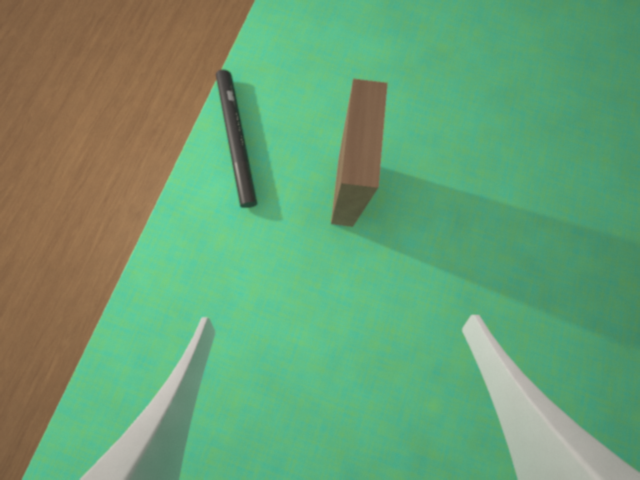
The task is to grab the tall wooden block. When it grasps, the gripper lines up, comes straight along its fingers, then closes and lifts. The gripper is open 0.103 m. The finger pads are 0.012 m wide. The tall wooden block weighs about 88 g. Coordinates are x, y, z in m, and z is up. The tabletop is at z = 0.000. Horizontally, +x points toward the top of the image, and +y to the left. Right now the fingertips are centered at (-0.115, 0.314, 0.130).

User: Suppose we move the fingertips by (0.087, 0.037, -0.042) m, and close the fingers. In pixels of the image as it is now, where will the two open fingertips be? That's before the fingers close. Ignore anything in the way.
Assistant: (189, 166) and (356, 166)

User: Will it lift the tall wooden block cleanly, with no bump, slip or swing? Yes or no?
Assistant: No

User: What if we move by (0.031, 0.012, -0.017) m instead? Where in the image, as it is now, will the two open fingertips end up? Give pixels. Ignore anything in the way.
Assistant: (205, 252) and (416, 251)

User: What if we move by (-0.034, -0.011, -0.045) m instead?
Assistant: (259, 376) and (444, 373)

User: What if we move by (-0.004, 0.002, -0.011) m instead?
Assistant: (217, 329) and (448, 326)

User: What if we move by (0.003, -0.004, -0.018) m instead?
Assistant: (236, 311) and (452, 309)

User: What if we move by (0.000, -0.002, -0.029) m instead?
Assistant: (238, 315) and (438, 313)

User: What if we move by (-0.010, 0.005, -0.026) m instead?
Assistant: (220, 338) and (428, 336)

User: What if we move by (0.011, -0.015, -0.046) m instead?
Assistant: (271, 292) and (445, 290)

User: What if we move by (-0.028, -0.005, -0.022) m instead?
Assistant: (236, 378) and (455, 375)
